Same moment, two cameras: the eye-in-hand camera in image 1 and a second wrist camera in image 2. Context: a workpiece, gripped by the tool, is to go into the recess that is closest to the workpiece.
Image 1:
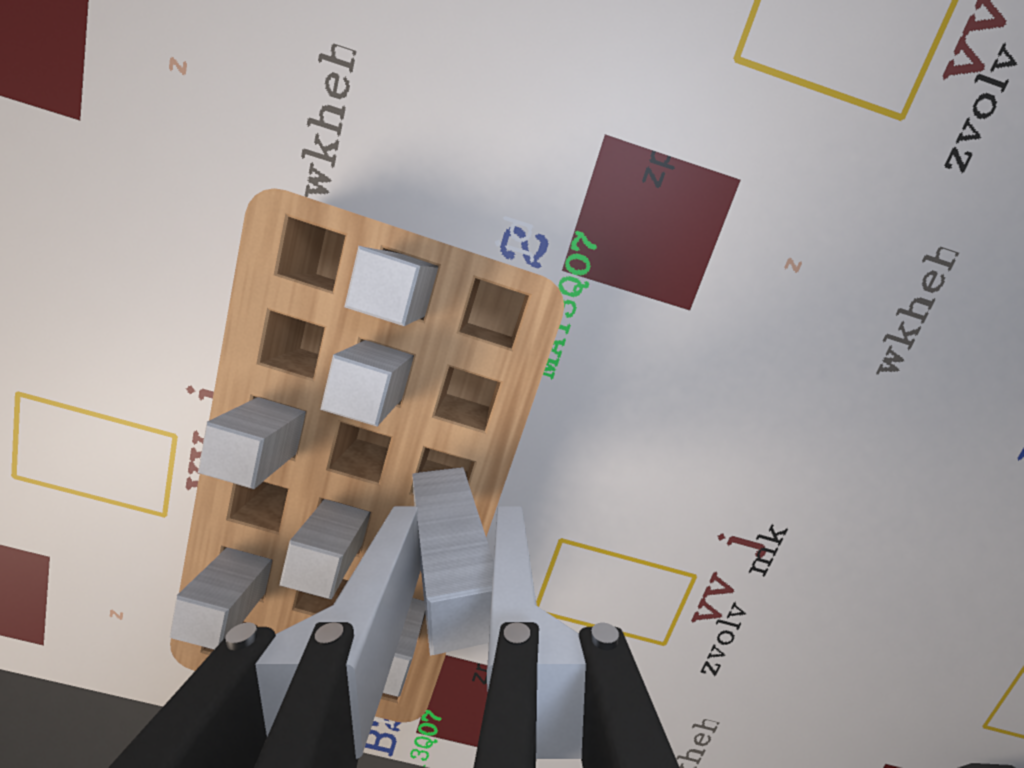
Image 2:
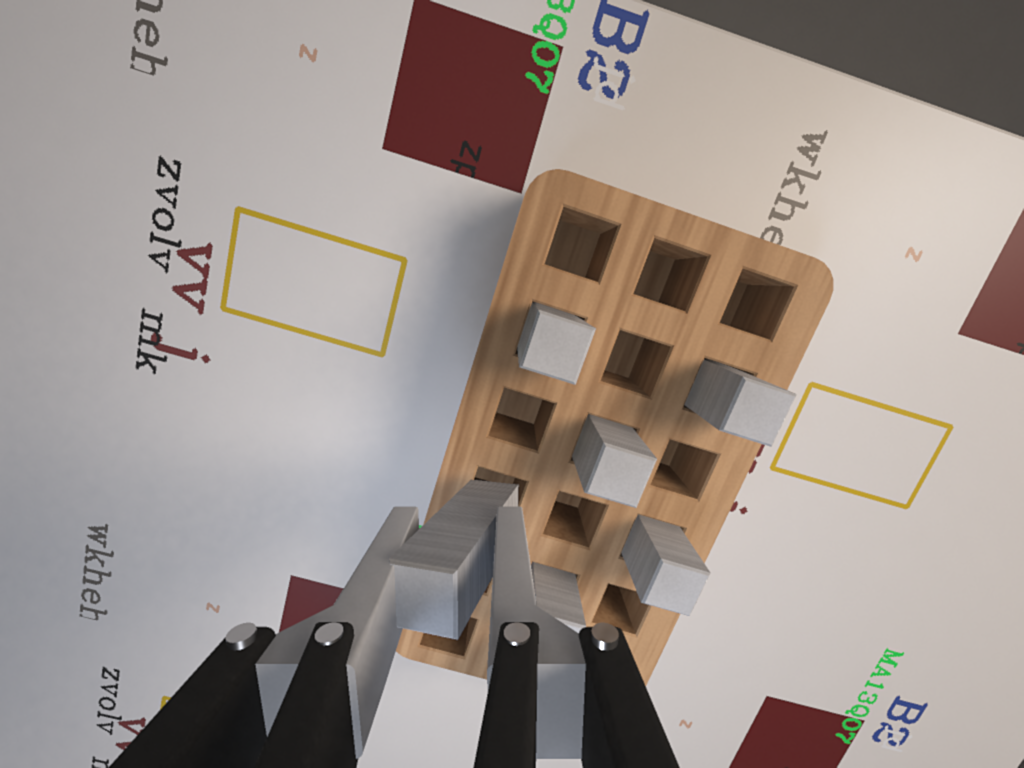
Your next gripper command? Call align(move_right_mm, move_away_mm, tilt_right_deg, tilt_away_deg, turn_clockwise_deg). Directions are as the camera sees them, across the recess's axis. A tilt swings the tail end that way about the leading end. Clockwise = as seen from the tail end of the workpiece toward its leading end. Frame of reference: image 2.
align(-0.2, 1.1, 15, 5, 18)
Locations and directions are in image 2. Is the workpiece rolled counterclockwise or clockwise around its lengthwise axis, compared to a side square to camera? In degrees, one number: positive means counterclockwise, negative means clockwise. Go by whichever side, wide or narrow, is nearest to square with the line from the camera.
35
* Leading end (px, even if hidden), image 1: [438, 491]
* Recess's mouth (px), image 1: [442, 478]
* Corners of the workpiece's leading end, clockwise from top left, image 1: [414, 474], [460, 468], [461, 507], [417, 513]
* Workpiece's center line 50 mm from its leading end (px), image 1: [462, 605]
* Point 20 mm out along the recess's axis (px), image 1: [433, 506]
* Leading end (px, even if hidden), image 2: [494, 504]
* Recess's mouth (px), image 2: [494, 497]
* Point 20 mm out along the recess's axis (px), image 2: [492, 527]
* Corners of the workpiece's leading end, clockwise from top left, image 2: [473, 481], [516, 485], [515, 528], [473, 523]
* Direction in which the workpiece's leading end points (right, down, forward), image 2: [0.26, -0.13, 0.96]
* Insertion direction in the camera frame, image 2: [0.00, -0.23, 0.97]
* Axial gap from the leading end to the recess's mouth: 7.6 mm
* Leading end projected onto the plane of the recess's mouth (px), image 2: [495, 494]
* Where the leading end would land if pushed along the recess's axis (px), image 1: [442, 481]
